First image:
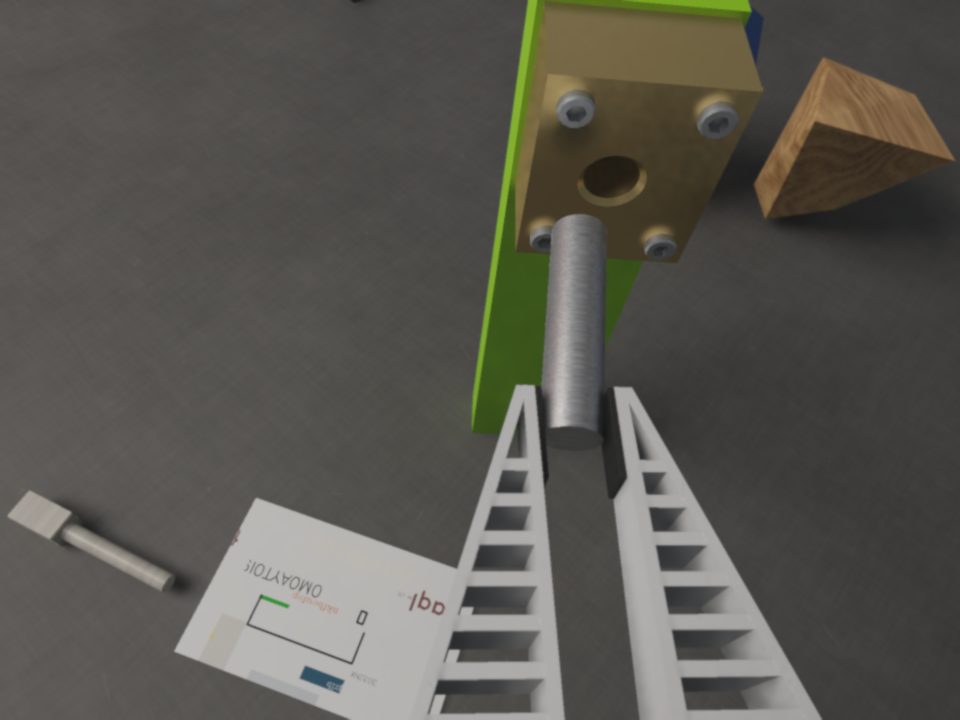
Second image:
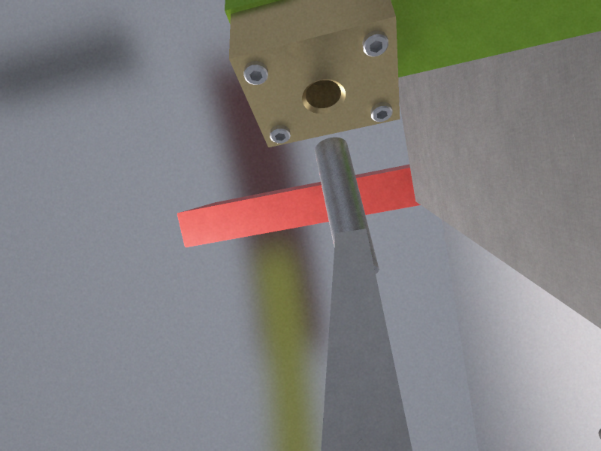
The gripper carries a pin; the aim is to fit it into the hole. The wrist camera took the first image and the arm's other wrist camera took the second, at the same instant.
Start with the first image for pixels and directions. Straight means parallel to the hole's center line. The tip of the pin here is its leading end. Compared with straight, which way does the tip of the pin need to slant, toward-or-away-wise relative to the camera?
Away from the camera
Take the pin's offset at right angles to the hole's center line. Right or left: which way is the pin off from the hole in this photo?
It's off to the left.
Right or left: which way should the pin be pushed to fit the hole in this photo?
It should be pushed to the right.
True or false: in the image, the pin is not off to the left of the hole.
False
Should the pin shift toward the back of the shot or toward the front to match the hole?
Toward the back
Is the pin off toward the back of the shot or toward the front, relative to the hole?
Toward the front
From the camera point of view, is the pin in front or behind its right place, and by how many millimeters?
In front, 2.4 mm
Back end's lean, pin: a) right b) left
b
